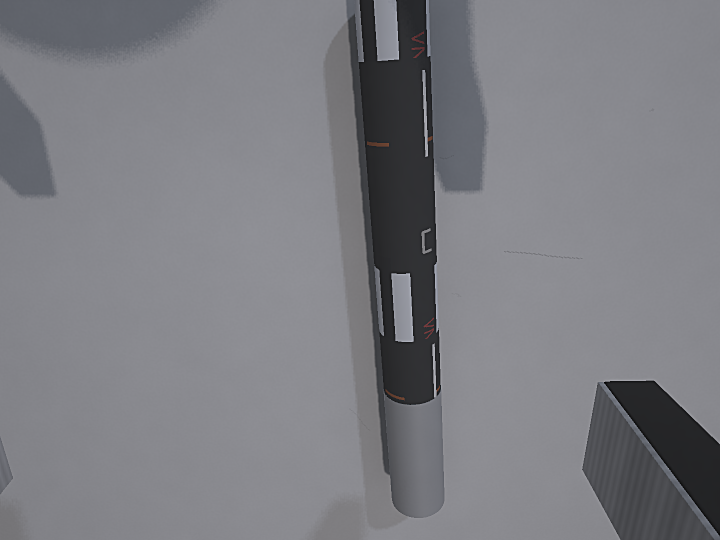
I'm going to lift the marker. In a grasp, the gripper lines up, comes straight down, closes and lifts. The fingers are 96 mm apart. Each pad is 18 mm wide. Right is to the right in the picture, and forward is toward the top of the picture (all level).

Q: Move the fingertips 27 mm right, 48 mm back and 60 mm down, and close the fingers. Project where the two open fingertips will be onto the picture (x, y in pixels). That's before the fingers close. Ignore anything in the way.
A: (250, 435) and (573, 430)

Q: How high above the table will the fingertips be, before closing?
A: 6 mm

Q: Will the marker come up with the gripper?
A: Yes.

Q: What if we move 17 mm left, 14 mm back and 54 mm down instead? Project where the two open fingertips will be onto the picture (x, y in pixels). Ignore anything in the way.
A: (69, 344) and (433, 340)
